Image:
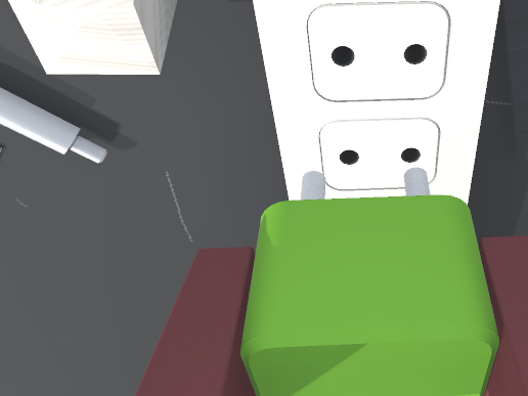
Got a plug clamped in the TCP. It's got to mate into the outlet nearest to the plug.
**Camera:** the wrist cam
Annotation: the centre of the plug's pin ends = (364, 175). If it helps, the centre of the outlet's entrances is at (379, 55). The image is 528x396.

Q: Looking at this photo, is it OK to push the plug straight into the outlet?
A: Not yet. Shift the plug 4.8 mm right and 4.5 mm away from the camera. Then guide it straight in.
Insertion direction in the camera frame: [-0.05, -0.70, 0.72]
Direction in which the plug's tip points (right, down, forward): [-0.05, -0.69, 0.72]
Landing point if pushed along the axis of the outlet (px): (360, 40)
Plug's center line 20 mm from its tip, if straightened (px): (367, 261)
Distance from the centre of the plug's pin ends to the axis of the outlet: 6.5 mm
